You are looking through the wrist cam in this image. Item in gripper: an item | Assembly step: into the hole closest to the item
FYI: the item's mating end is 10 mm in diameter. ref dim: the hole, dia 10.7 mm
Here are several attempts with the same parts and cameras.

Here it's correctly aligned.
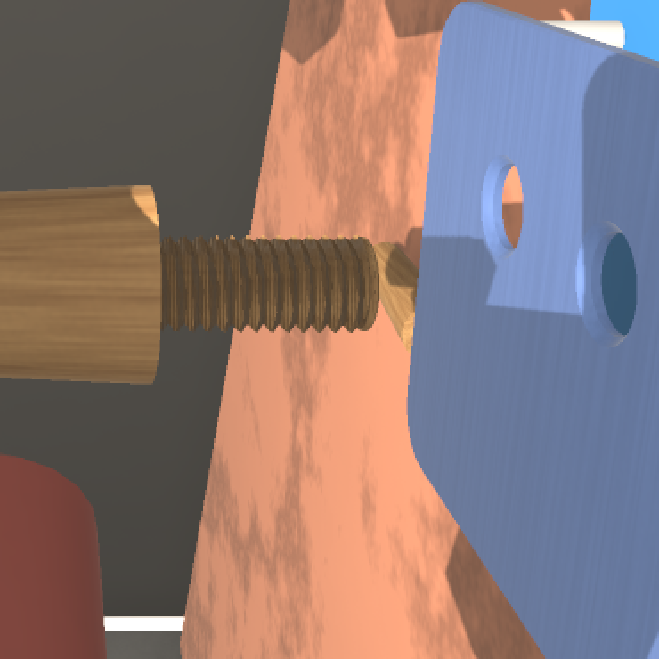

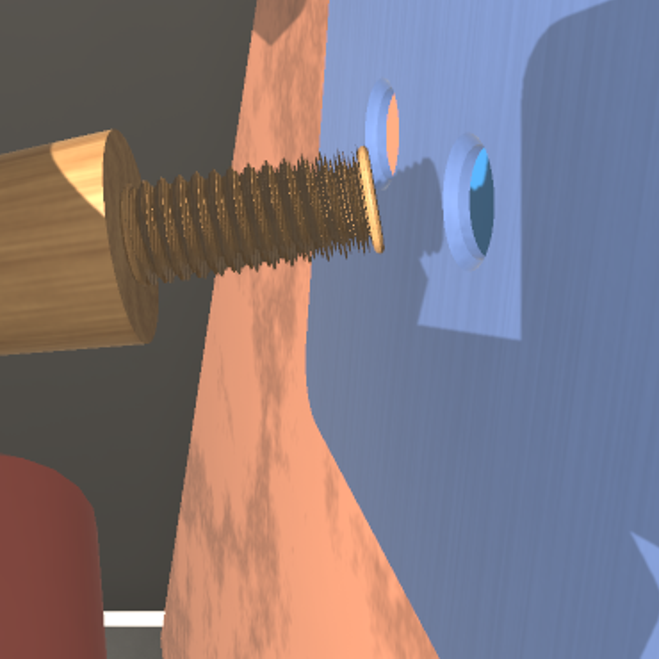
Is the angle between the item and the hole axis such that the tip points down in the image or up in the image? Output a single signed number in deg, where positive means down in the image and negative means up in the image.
-9

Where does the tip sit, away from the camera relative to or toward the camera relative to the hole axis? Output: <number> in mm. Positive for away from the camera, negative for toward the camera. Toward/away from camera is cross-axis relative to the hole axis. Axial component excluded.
-5.8

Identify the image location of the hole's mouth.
[467, 202]

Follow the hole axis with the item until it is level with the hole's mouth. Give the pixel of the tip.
[491, 198]

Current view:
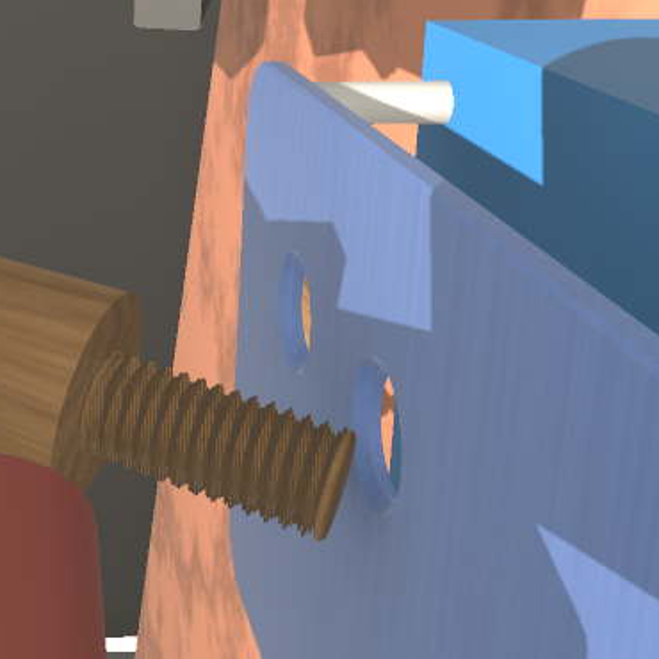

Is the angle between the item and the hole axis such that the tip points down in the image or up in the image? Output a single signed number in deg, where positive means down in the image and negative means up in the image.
21

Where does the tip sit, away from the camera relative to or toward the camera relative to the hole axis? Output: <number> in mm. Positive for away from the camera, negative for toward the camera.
3.1

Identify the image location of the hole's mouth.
[375, 434]

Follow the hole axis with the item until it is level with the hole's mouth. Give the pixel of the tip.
[368, 486]

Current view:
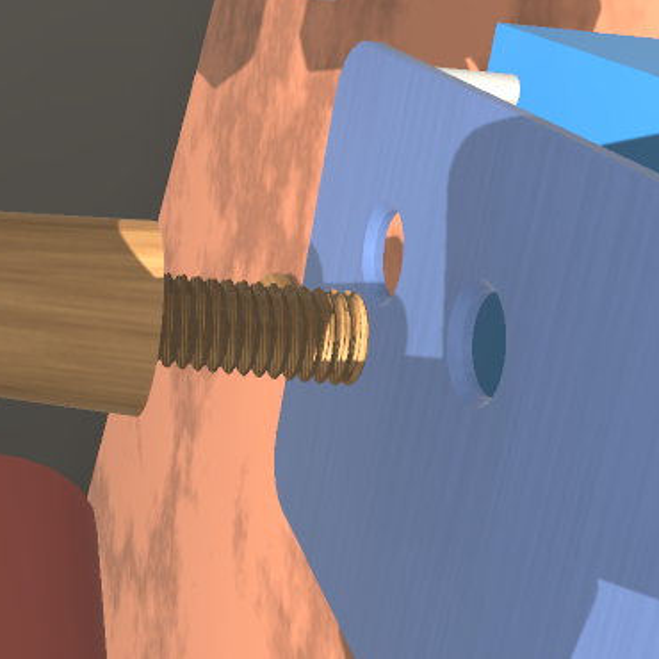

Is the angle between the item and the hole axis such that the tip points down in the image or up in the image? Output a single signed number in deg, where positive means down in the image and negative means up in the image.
1

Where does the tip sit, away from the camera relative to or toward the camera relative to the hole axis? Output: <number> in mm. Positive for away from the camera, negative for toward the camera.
7.0

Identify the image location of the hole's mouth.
[475, 343]

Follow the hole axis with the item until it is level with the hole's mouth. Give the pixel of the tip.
[444, 346]

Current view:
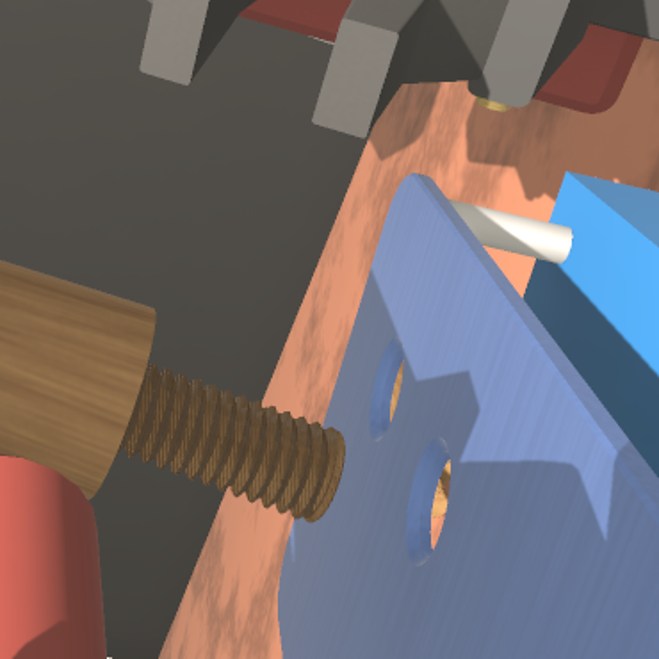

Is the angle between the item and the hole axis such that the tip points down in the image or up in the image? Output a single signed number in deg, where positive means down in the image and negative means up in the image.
6

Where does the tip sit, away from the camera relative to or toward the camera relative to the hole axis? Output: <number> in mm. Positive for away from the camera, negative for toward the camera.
0.2

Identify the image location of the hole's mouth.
[427, 500]

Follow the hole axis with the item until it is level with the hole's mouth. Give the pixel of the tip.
[426, 502]

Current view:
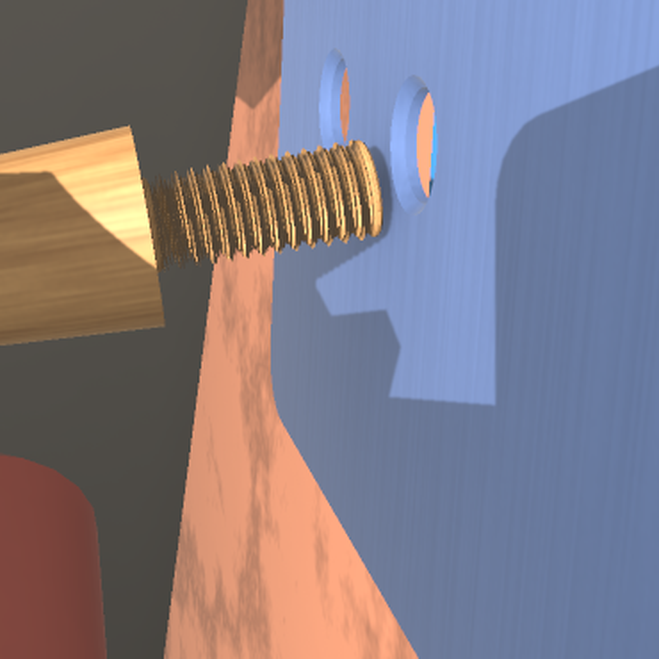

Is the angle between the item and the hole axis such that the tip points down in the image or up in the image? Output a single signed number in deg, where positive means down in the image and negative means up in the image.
-10

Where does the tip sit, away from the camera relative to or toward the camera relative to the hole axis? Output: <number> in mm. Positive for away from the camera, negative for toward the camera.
7.6

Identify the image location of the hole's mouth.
[412, 145]

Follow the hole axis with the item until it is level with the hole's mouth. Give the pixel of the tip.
[386, 187]

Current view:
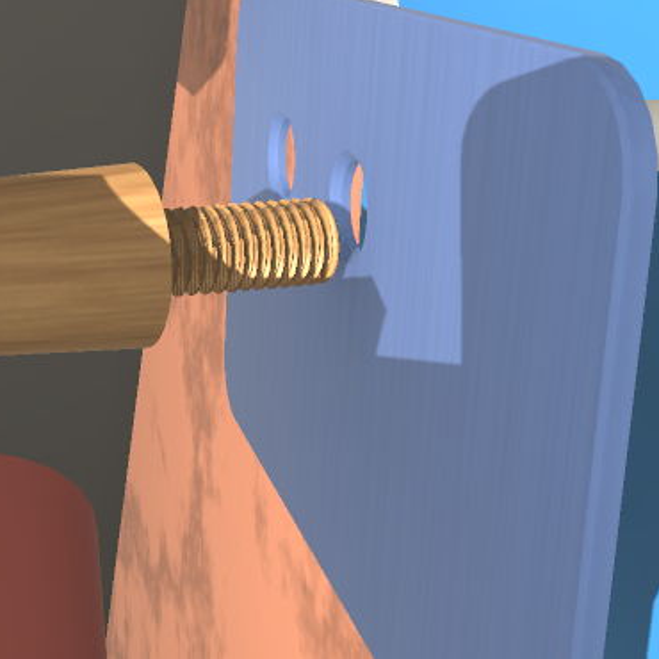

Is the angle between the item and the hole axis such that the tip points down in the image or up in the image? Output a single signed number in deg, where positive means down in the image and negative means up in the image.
-3

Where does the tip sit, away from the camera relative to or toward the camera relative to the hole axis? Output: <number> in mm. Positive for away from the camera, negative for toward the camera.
1.7

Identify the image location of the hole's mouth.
[347, 207]

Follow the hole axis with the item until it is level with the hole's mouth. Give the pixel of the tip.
[342, 240]

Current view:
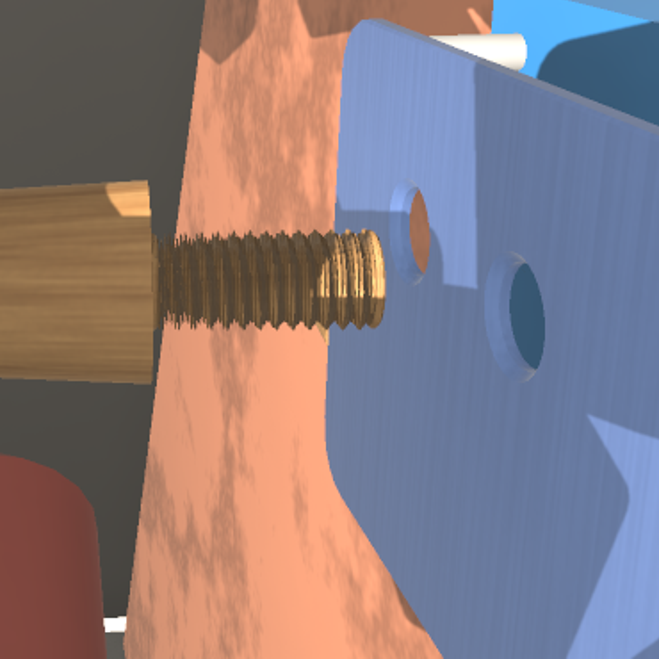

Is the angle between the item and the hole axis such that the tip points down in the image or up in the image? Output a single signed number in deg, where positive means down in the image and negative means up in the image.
2

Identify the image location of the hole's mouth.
[512, 316]

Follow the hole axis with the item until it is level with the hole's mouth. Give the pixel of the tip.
[509, 273]
